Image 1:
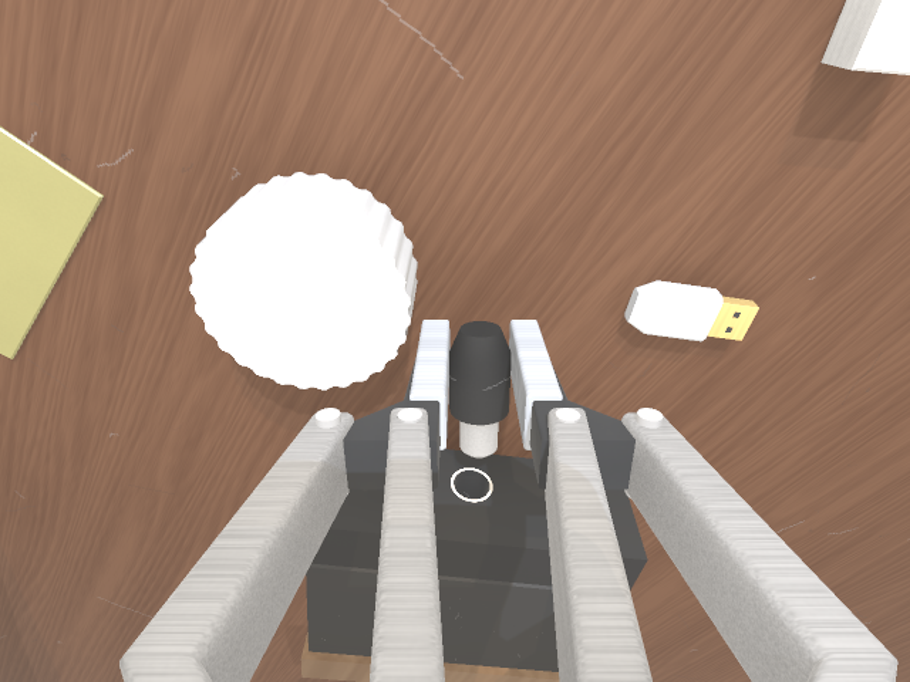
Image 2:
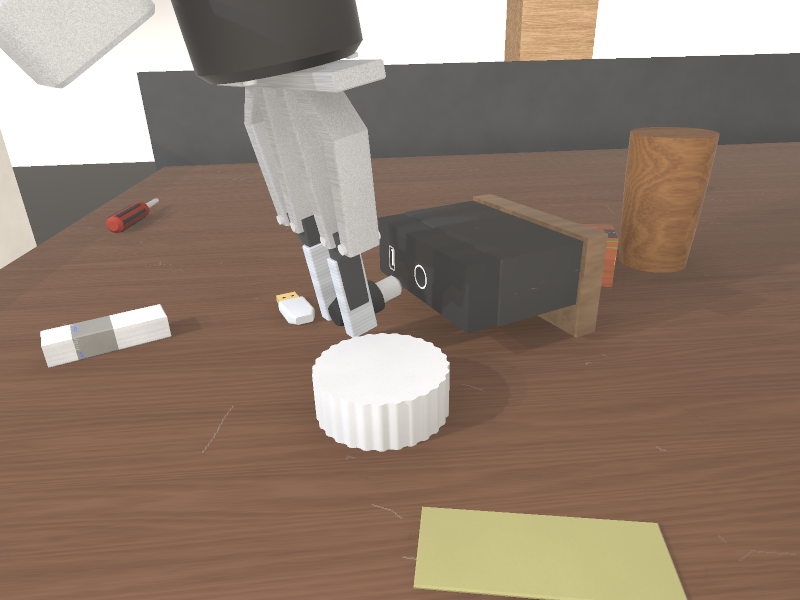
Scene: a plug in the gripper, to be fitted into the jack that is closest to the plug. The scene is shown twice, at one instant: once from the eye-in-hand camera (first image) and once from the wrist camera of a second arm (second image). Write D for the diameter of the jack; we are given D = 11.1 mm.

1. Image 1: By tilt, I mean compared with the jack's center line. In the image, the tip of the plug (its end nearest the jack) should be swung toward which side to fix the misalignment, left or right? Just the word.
left

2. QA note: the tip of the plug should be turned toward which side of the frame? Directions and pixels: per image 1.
Left

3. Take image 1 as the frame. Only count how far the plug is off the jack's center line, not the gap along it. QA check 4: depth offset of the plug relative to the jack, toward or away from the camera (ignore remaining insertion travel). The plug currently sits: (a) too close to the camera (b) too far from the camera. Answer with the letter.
b

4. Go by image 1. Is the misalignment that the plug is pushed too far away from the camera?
Yes

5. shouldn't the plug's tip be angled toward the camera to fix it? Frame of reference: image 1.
no

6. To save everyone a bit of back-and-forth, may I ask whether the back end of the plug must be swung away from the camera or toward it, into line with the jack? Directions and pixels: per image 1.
Toward
